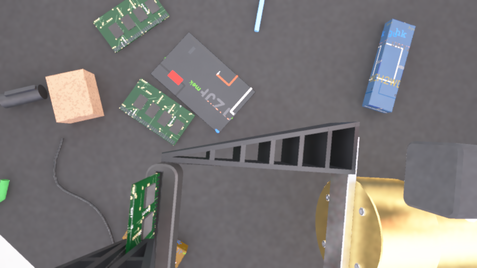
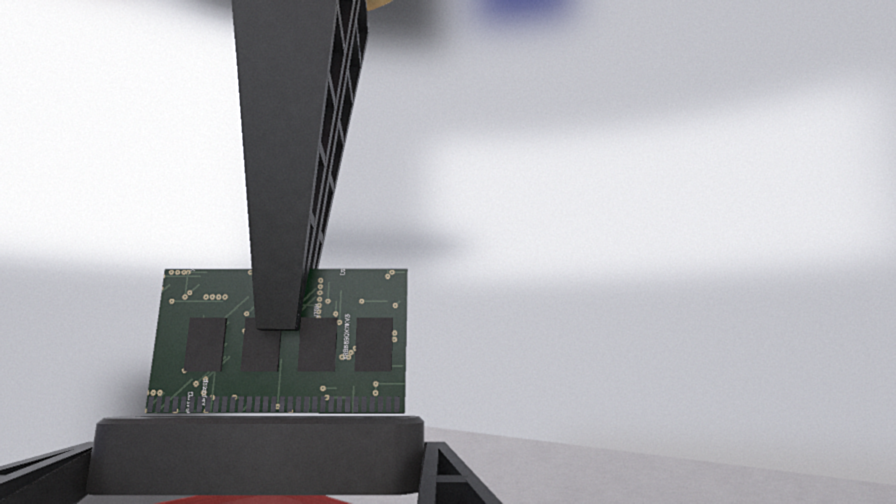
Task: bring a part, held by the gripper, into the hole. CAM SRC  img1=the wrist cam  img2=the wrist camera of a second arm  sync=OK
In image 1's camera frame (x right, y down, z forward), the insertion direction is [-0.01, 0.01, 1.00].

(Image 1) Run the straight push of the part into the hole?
Yes. It's lined up and straight, so slide it straight in.

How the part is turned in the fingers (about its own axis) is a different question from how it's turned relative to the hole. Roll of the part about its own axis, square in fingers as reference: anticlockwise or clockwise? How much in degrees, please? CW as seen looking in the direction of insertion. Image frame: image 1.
clockwise, 5°
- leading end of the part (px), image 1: (153, 233)
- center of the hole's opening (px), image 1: (153, 233)
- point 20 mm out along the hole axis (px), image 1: (140, 248)
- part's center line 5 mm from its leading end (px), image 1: (150, 236)
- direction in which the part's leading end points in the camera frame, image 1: [-0.01, 0.01, 1.00]
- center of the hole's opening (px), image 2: (273, 416)
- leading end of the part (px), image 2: (275, 413)
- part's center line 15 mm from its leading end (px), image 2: (280, 351)
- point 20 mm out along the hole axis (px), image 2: (280, 333)
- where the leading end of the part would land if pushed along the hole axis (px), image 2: (275, 416)
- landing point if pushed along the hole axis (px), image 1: (153, 232)

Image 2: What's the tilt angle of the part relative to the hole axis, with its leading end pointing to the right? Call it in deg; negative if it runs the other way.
0
